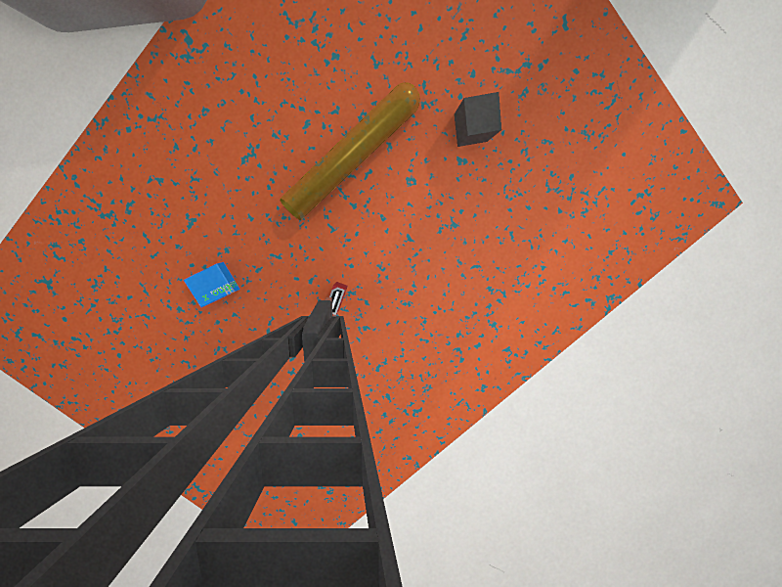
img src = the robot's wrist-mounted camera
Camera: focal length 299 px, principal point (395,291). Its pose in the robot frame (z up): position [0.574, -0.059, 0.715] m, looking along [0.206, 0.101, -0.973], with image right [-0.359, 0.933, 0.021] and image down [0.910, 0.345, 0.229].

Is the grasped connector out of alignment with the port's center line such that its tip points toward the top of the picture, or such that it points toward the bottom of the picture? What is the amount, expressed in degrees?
3° up
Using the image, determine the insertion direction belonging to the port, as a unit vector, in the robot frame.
[0.00, 0.00, -1.00]
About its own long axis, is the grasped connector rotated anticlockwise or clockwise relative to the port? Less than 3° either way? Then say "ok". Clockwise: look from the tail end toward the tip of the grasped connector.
anticlockwise
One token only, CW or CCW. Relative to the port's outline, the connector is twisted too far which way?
CCW
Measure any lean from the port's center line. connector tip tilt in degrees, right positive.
-3
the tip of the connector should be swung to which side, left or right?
right
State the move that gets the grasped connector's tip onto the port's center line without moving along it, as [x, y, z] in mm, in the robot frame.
[0.1, -0.1, 0.0]
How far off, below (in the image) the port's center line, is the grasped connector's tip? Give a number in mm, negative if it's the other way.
0.0
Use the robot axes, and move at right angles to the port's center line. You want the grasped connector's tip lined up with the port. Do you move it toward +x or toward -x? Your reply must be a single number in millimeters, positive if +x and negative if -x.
+0.1
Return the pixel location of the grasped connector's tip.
(328,310)
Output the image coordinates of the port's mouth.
(334,300)
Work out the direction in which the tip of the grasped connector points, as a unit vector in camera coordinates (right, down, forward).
[-0.08, -0.28, 0.96]
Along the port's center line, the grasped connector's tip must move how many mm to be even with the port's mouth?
19.7 mm
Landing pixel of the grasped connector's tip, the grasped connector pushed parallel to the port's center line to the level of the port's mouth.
(334,300)
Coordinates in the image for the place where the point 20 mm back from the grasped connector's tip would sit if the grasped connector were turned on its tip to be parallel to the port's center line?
(319,322)
